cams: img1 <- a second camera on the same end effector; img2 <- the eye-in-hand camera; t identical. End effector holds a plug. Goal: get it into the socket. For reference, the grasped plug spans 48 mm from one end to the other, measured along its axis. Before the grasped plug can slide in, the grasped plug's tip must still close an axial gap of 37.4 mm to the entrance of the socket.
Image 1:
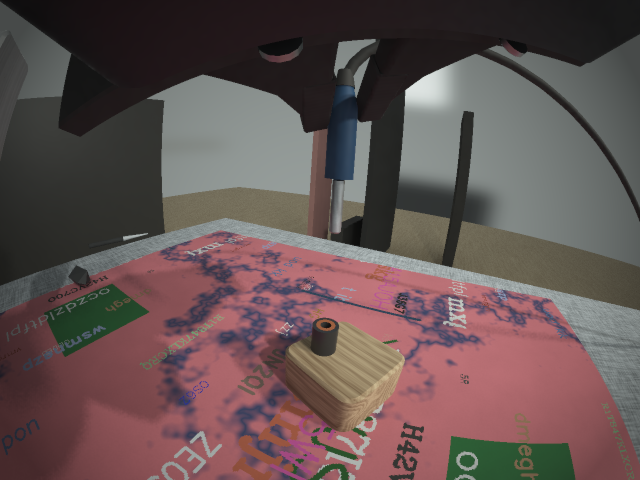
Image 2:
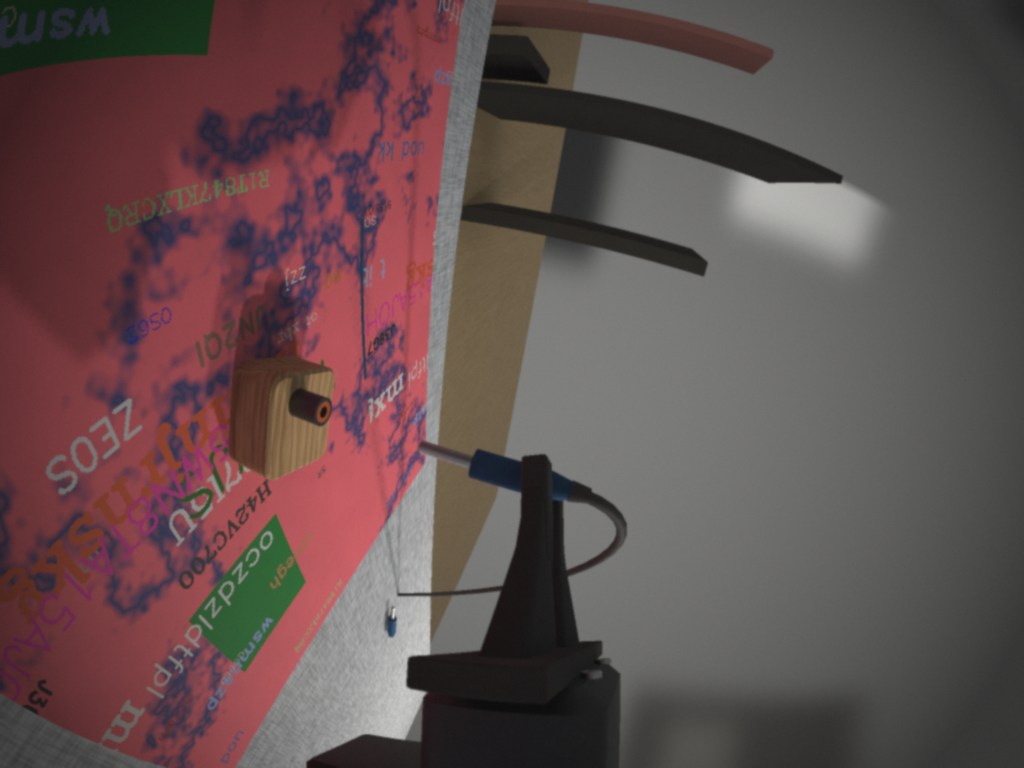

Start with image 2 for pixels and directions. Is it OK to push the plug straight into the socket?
Yes. It's lined up and straight, so push it straight in.
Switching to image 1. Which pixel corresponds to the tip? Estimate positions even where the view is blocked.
(334, 232)
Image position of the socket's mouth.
(325, 325)
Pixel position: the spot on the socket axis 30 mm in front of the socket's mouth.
(332, 253)
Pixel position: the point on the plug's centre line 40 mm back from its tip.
(343, 111)
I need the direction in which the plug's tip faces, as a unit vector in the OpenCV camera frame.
[-0.06, 0.95, 0.30]
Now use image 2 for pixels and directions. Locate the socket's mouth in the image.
(323, 412)
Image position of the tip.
(419, 445)
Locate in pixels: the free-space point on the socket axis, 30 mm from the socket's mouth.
(398, 438)
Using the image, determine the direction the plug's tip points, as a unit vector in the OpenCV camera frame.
[-0.95, -0.25, 0.16]
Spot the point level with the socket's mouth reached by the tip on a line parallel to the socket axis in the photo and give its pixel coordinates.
(323, 412)
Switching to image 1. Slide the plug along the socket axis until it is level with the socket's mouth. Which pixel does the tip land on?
(325, 325)
